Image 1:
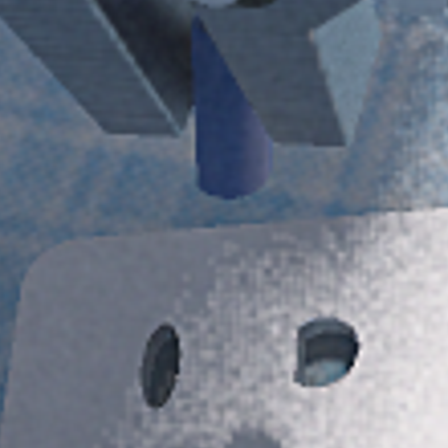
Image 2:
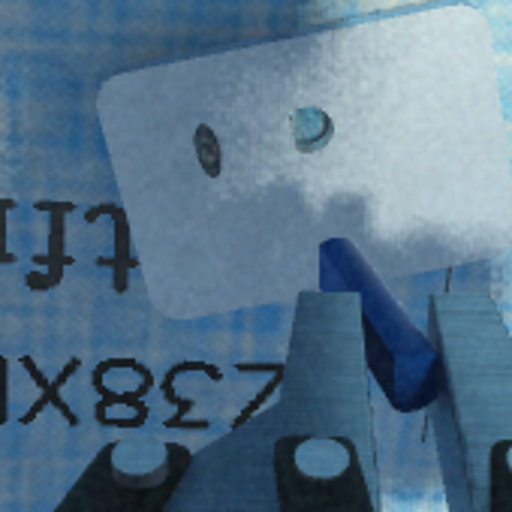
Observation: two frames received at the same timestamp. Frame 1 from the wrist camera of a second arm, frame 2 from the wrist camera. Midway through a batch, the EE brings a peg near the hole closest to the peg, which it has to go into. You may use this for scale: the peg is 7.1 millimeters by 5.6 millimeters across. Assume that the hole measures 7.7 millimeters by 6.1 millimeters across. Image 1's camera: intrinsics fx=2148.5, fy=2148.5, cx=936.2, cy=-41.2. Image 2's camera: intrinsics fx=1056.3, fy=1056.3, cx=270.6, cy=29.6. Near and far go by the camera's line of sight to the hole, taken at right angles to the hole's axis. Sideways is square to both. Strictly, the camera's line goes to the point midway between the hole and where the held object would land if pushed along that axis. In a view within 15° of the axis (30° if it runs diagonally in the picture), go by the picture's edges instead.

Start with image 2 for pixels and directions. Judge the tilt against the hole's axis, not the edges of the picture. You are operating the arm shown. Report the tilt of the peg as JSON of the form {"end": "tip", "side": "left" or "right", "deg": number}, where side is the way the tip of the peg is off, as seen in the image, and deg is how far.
{"end": "tip", "side": "left", "deg": 12}
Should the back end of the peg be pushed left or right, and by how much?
Left, 12°
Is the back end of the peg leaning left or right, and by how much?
Right, 12°
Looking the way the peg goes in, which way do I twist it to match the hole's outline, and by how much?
Counterclockwise, 12°
